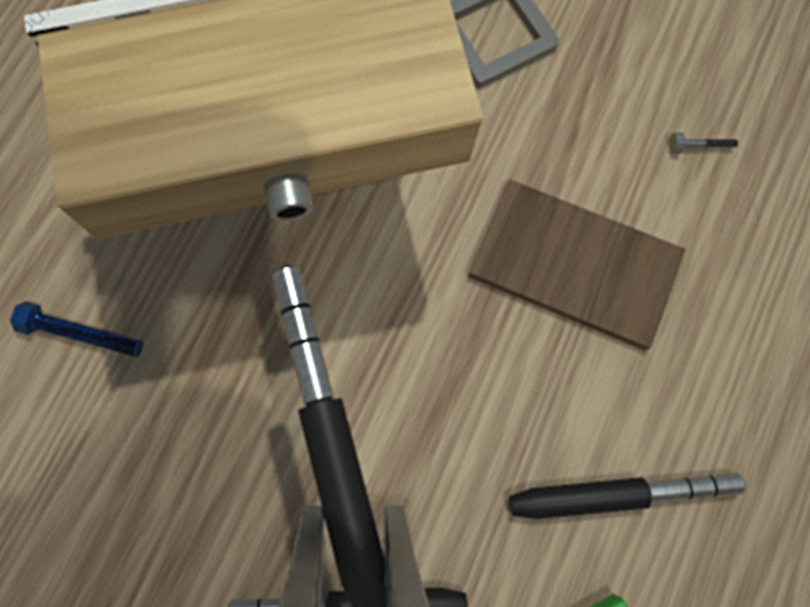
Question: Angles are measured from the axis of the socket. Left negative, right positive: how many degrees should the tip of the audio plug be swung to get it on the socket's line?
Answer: 3°
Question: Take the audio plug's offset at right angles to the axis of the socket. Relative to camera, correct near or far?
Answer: Far
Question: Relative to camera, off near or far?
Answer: Near
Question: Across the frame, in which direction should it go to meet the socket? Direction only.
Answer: right
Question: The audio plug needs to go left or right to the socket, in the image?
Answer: Right
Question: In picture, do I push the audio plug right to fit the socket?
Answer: Yes
